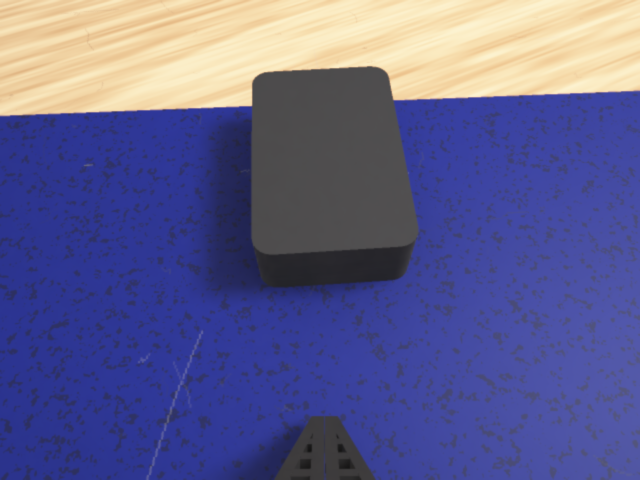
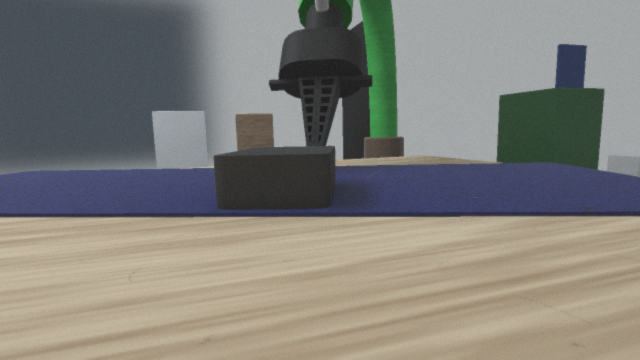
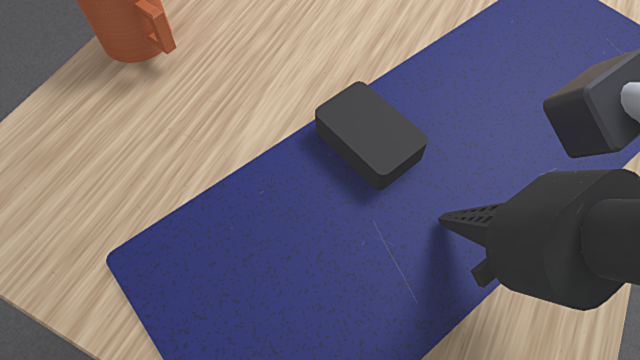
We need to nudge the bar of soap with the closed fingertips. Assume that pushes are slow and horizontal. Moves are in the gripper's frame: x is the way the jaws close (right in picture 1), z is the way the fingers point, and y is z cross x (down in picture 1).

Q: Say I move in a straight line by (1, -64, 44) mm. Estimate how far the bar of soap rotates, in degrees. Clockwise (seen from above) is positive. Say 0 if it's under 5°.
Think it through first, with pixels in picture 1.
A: The push goes from (324, 427) to (325, 222).
In picture 1, it goes mostly up.
The center of mass is at (327, 170). Projected to the push's height, it's at (327, 182).
The push's line passes through the center of mass.
Pushing up, through the center of mass, slides it with almost no turn.
Answer: 0
